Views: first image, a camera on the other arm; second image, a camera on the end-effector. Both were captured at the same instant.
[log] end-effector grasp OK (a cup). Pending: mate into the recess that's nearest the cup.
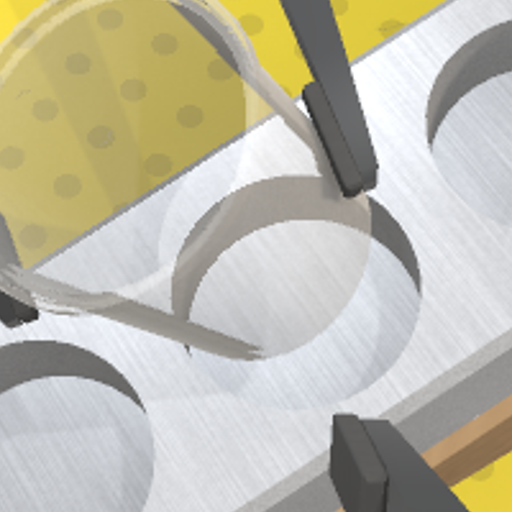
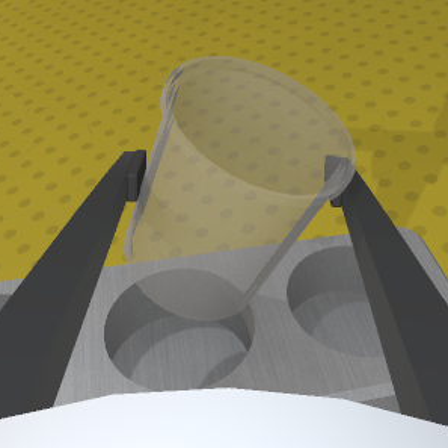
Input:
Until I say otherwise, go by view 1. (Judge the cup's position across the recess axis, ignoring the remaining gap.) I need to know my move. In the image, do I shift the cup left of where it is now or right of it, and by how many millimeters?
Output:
Right of it, 3 mm
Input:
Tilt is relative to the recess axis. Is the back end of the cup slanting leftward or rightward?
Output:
It slants leftward.
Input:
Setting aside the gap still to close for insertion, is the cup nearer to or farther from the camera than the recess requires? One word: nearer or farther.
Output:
nearer
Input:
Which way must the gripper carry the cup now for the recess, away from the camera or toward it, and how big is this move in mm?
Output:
Away from the camera, 1 mm.
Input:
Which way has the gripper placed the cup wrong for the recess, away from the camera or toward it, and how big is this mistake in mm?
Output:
Toward the camera, 1 mm.
